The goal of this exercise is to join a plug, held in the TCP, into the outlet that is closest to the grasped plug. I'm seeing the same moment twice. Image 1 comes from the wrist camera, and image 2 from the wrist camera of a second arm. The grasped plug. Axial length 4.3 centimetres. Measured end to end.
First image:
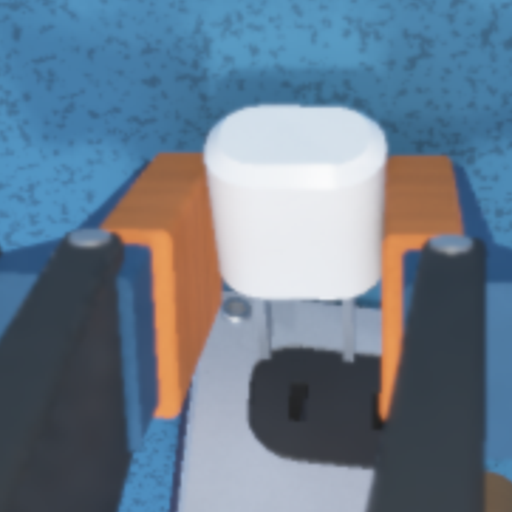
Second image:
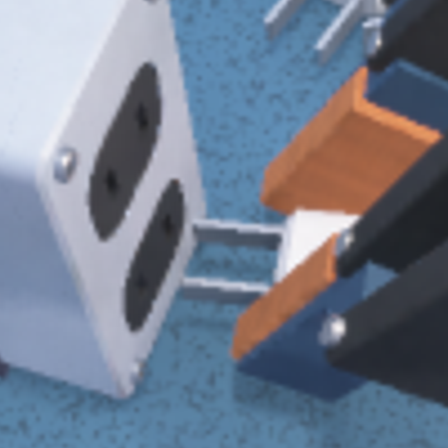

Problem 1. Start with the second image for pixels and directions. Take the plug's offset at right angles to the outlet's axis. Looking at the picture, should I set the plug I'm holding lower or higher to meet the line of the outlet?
lower
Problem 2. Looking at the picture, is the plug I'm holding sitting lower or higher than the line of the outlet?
higher
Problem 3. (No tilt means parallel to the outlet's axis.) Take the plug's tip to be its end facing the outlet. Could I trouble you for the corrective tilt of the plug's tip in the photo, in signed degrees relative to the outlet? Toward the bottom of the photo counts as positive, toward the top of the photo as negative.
-9.9°
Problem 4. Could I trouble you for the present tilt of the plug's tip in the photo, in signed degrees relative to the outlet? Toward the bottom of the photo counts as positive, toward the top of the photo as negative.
+9.9°
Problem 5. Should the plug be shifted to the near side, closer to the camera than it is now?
Yes
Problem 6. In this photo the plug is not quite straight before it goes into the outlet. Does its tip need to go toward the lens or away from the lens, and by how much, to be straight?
Away from the lens, 4.1°
